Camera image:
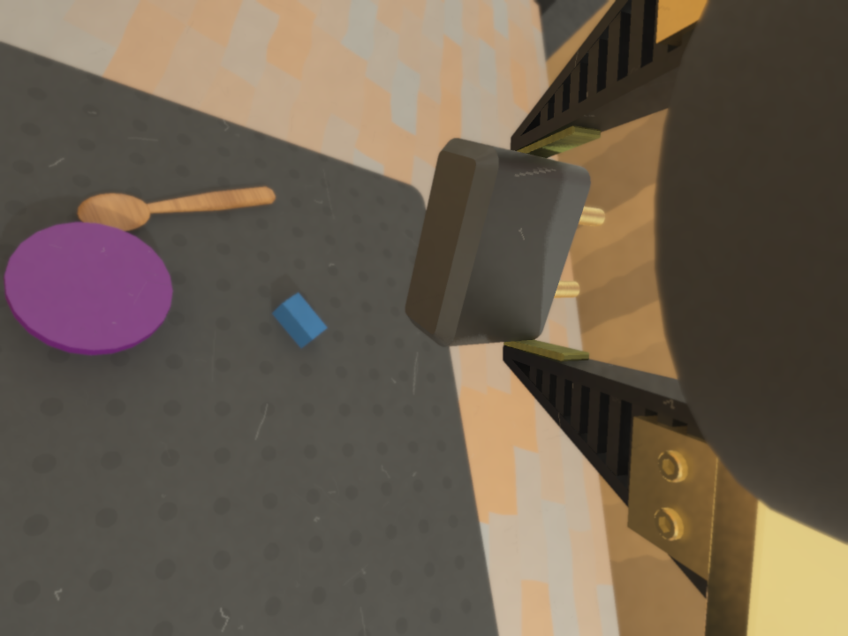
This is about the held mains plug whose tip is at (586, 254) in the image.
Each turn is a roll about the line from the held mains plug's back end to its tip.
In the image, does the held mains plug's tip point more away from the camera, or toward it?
away
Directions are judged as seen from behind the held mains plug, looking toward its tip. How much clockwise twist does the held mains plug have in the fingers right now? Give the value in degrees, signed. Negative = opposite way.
19
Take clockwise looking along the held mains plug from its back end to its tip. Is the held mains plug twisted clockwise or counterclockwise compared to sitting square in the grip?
clockwise
